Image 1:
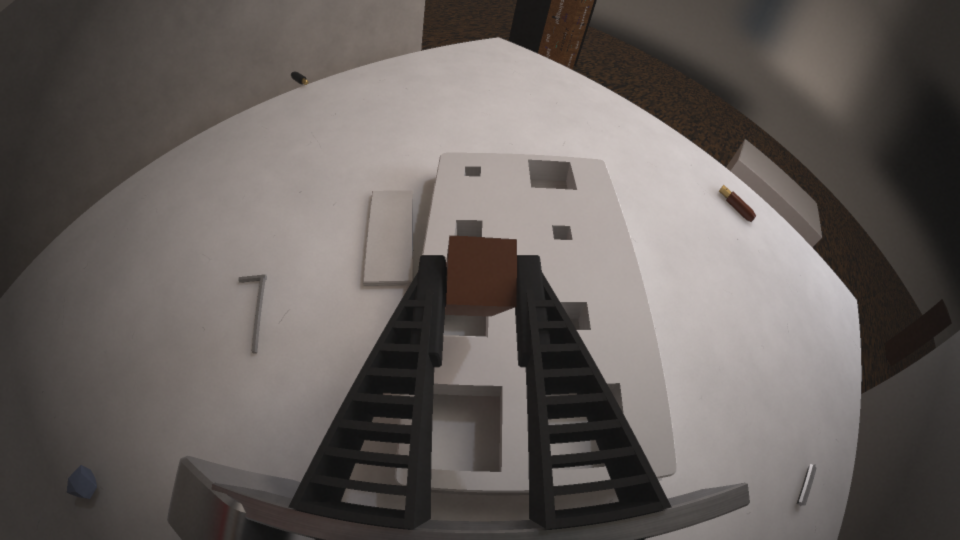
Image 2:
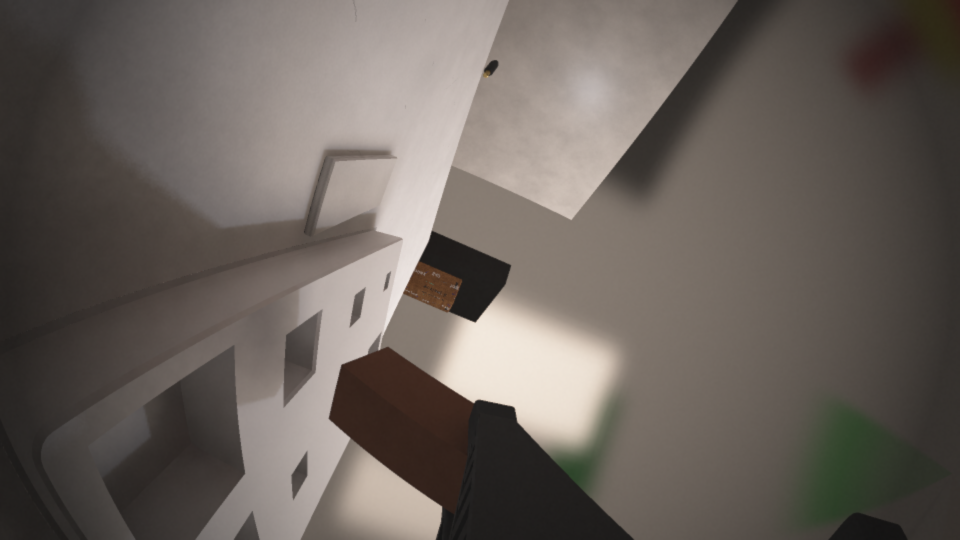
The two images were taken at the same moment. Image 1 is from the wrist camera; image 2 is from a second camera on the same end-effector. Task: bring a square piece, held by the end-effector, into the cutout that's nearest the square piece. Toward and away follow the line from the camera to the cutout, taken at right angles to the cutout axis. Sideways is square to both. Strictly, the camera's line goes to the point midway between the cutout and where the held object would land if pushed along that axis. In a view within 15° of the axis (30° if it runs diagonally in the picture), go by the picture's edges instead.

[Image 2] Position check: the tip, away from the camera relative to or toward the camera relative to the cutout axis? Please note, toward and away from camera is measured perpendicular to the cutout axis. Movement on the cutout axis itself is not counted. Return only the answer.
Away
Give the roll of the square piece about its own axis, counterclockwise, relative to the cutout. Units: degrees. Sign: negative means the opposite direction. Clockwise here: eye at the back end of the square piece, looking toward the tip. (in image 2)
1.6
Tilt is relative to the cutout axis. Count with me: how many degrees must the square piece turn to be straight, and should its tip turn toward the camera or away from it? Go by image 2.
16.8 degrees, toward the camera.
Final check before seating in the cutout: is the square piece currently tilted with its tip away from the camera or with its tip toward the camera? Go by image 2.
It is tilted with its tip 16.8° away from the camera.
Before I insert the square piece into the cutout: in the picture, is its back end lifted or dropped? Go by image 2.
Dropped
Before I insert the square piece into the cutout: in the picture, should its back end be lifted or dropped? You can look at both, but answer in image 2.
Lifted
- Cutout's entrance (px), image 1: [463, 314]
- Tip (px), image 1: [468, 292]
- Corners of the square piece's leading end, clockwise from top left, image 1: [445, 267], [492, 269], [491, 316], [443, 314]
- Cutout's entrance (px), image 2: [302, 356]
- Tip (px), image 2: [358, 382]
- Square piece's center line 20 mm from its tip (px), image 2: [415, 425]
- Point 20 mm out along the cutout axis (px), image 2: [368, 378]
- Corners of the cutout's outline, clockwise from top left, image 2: [287, 337], [321, 312], [314, 371], [284, 403]
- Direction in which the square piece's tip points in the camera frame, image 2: [-0.84, -0.43, 0.33]
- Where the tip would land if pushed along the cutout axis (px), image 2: [303, 363]
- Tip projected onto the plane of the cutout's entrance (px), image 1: [469, 312]
